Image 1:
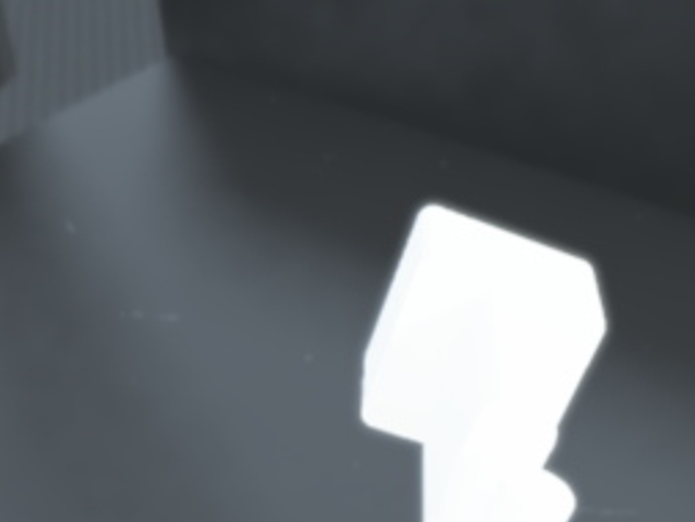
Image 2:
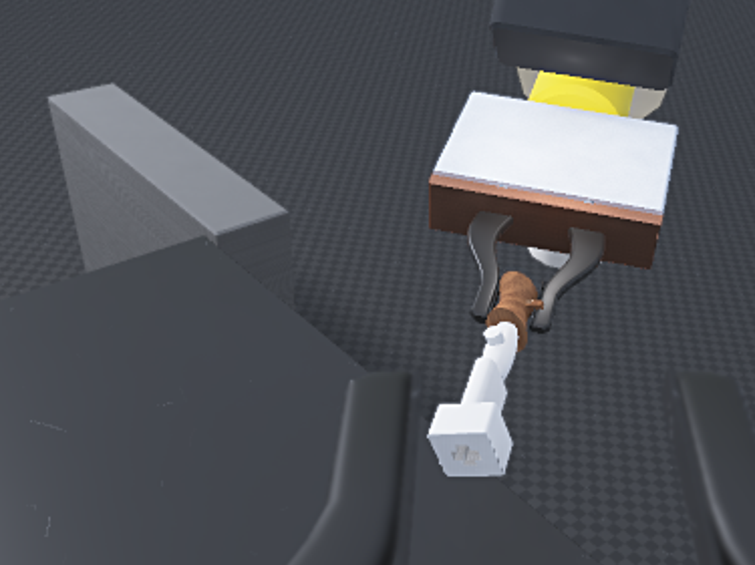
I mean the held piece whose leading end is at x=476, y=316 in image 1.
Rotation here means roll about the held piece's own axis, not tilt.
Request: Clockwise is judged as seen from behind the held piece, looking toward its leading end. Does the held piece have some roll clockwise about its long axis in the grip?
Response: yes
